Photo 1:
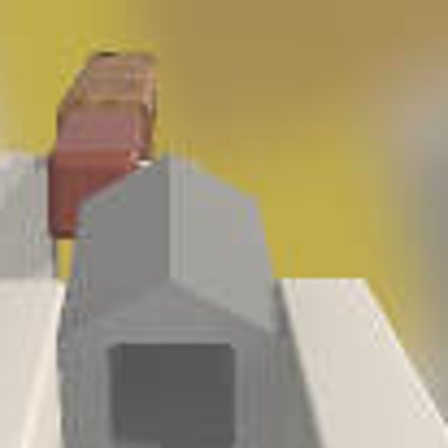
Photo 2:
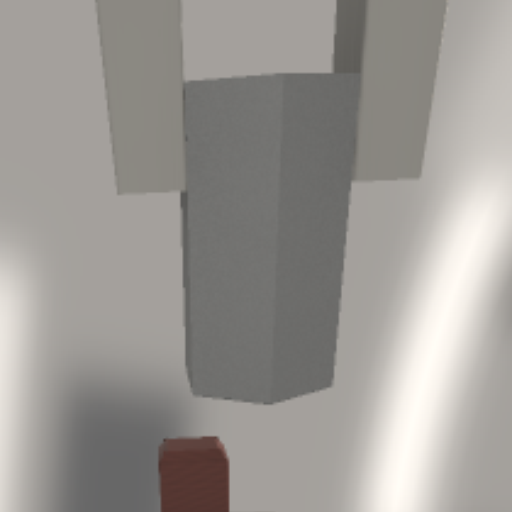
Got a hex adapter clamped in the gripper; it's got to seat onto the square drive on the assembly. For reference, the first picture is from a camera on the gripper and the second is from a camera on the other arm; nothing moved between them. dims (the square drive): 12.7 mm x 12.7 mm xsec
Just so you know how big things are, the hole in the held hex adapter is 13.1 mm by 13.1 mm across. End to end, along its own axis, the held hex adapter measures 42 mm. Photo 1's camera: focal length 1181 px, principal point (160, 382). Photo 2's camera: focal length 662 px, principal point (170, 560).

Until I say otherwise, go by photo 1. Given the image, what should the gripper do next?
Tilt the hex adapter's back end 8° up in the image, pivoting on its leading end. Roll it 2° clockwise, as seen from its back end. Shift the hex adapter 11.3 mm left and 4.3 mm up in the image. Then guide it straight on.
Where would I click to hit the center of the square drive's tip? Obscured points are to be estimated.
(91, 198)
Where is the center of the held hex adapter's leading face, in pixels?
(170, 247)
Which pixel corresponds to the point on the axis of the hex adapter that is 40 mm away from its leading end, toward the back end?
(171, 389)
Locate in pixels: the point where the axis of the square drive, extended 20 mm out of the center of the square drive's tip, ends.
(82, 229)
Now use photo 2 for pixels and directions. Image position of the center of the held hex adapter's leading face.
(255, 379)
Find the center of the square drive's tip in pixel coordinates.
(191, 443)
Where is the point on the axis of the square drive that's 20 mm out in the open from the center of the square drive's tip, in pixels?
(188, 331)
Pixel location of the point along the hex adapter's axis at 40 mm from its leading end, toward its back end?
(263, 99)
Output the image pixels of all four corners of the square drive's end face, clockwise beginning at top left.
(163, 438), (217, 435), (222, 449), (163, 452)
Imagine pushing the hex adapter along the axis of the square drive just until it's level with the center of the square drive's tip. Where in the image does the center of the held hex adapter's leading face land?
(255, 446)
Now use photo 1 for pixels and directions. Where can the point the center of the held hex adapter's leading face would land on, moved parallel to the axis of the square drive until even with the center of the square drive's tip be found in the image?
(169, 228)
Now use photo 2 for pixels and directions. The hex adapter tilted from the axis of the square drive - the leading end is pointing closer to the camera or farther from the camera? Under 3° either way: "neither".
Farther
